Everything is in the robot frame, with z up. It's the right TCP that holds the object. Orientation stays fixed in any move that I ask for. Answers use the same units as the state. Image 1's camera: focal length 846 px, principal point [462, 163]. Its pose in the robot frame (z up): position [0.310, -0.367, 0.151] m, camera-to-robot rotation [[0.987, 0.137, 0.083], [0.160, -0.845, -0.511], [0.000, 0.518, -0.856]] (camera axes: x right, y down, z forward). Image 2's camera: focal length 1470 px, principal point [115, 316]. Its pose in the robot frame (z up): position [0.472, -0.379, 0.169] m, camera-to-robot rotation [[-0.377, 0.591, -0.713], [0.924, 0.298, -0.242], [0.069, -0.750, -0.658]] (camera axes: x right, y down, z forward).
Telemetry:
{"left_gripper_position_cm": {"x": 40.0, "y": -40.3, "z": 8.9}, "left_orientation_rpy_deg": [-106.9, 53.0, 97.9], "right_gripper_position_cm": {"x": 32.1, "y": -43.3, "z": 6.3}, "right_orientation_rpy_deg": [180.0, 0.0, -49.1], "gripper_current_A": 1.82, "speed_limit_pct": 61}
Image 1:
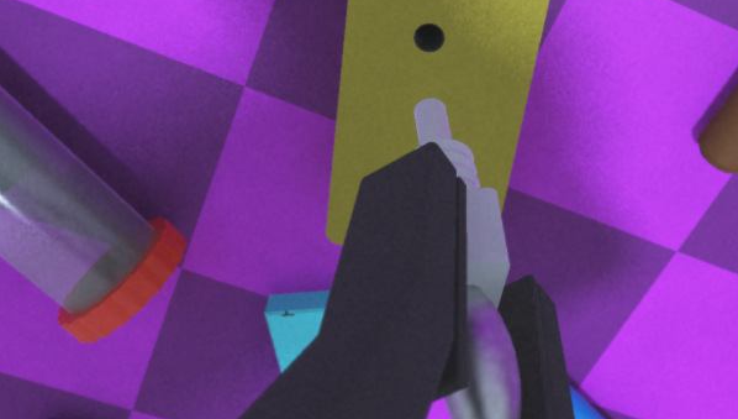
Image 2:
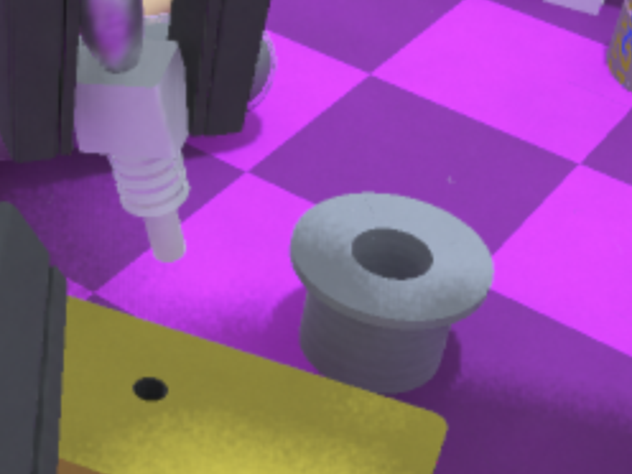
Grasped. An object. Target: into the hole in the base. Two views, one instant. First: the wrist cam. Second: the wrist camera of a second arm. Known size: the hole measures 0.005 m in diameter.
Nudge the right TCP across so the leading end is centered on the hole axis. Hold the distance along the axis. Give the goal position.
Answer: {"x": 32.0, "y": -43.4, "z": 6.3}
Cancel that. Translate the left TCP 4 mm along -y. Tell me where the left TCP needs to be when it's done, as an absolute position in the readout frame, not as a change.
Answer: {"x": 40.0, "y": -40.7, "z": 8.9}
